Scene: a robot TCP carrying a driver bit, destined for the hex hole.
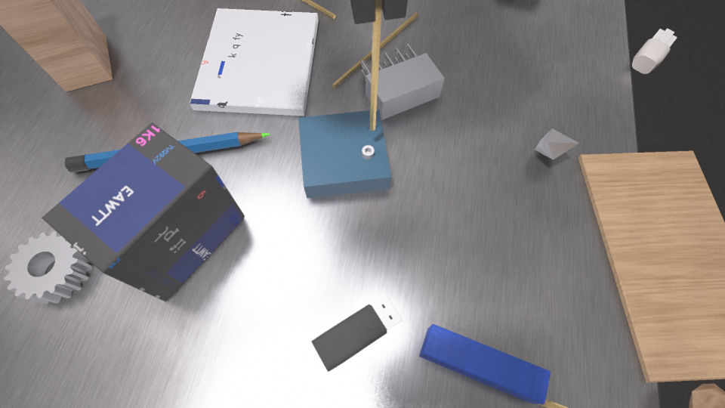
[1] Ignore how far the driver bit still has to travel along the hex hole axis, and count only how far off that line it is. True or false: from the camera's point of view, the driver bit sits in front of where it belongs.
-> False
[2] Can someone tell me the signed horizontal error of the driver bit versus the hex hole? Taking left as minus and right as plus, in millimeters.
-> +1.8 mm
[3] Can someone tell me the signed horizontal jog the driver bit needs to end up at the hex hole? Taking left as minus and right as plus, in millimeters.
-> -1.8 mm
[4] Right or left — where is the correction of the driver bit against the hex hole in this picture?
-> Left
